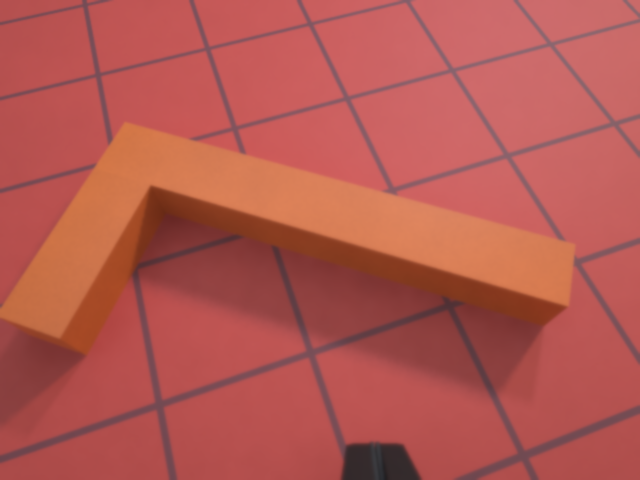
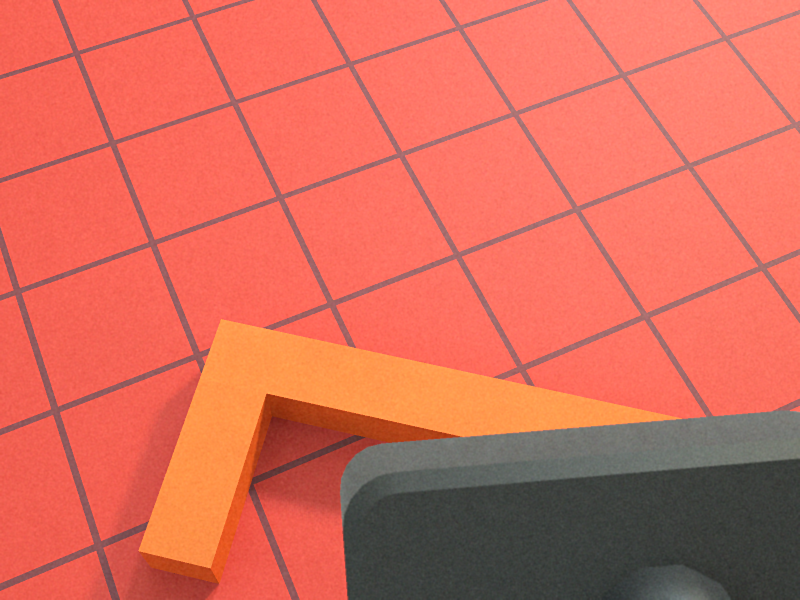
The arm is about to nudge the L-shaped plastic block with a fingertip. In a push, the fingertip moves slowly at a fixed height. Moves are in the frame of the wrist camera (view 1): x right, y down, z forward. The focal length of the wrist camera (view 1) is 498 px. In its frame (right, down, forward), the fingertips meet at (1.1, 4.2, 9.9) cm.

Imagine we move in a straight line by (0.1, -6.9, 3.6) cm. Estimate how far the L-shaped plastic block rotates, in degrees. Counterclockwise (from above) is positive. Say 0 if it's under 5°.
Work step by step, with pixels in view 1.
The push goes from (374, 450) to (364, 140).
In view 1, it goes mostly up.
The center of mass is at (264, 229).
The push's line passes right of the center of mass.
Pushing up, right of the center of mass, turns it counterclockwise.
Answer: 33
